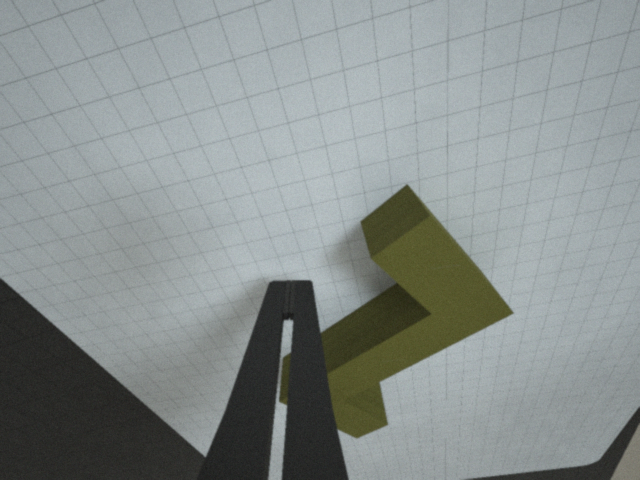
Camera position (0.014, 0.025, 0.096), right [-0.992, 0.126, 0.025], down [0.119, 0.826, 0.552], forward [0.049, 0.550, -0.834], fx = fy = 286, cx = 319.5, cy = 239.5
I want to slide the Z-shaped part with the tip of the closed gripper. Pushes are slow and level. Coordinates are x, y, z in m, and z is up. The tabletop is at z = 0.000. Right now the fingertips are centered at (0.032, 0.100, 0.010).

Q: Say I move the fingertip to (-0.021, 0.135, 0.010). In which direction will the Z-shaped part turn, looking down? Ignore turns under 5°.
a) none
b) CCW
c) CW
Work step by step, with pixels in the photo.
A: The push goes from (291, 283) to (420, 327).
In the photo, it goes mostly right.
The center of mass is at (376, 339).
The push's line passes above the center of mass.
Pushing right, above the center of mass, turns it clockwise.
Answer: c

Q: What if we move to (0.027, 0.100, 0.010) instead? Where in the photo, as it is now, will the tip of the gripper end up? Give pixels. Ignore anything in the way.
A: (304, 282)
